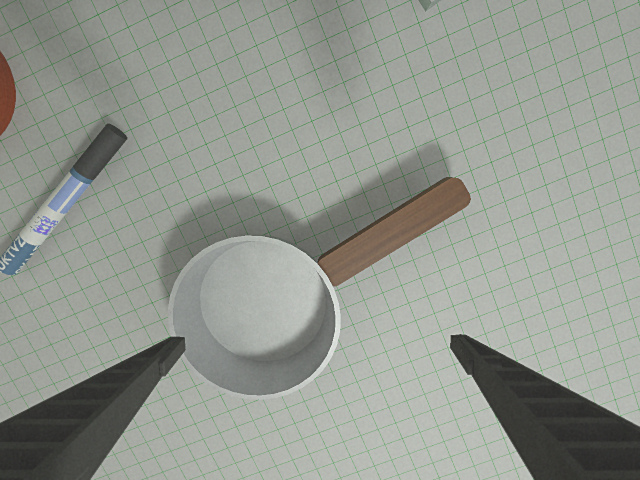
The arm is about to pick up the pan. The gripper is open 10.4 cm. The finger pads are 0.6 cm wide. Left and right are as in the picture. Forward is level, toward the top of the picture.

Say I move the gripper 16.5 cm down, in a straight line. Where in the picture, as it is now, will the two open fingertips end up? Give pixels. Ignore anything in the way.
(258, 253) and (388, 251)

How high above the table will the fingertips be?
-0.8 cm

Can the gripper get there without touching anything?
No.

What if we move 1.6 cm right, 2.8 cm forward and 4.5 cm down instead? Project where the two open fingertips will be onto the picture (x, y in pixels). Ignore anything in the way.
(245, 250) and (459, 247)

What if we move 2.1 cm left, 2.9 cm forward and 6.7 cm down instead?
(186, 239) and (376, 236)
